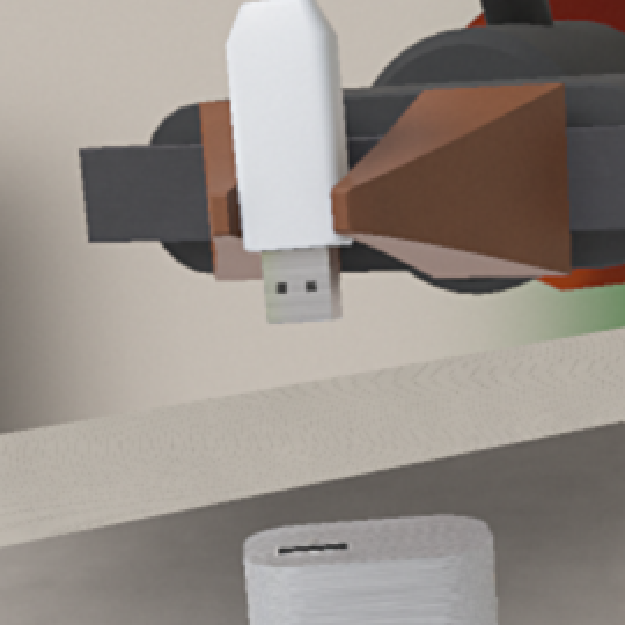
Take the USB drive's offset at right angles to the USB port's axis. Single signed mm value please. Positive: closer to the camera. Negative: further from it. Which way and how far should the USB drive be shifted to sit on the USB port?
-4.9
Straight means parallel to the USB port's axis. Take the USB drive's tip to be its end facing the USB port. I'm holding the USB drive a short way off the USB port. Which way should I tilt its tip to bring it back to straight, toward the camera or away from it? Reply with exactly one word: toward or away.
away
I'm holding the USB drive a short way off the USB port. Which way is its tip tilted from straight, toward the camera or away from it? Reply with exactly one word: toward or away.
toward
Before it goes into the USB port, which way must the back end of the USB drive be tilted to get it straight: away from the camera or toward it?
The back end must be tilted 5° toward the camera.
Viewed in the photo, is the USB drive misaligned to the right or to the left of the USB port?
Right
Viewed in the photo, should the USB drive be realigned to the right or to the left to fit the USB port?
Left
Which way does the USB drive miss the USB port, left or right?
right
